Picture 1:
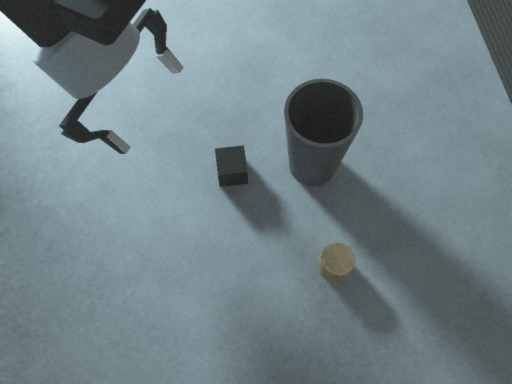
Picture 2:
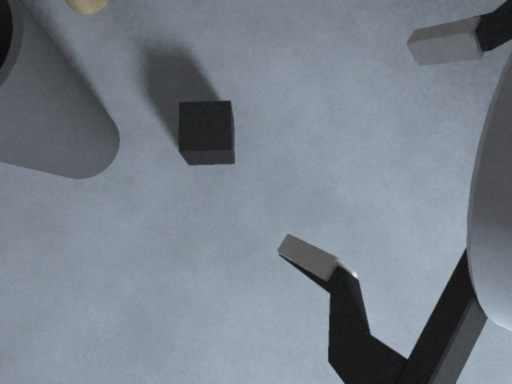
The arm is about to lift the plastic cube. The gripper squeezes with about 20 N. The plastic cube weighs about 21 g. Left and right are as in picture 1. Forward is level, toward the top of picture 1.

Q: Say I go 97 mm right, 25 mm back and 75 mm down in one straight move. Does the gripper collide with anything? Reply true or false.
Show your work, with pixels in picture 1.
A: Path of the gripper's tip: (152, 109) to (260, 170)
Height above the table: 85 mm to 9 mm
Nothing is in the way.
Answer: false
